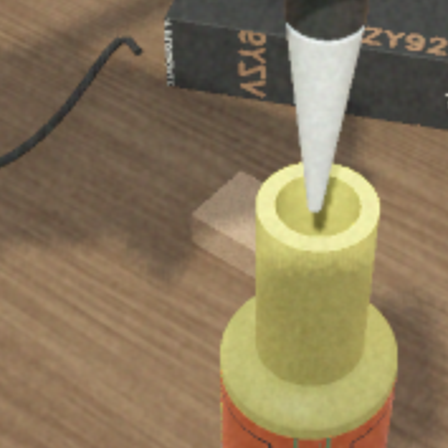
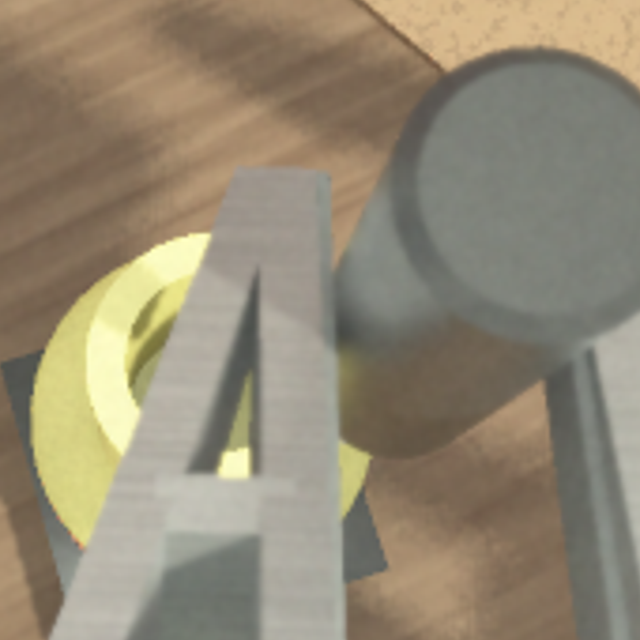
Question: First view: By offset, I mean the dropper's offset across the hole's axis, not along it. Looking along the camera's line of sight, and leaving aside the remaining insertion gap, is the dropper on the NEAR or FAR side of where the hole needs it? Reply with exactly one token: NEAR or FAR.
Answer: NEAR
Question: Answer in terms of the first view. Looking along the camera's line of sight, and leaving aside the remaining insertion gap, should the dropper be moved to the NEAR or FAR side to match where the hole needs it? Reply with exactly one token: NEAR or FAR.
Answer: FAR
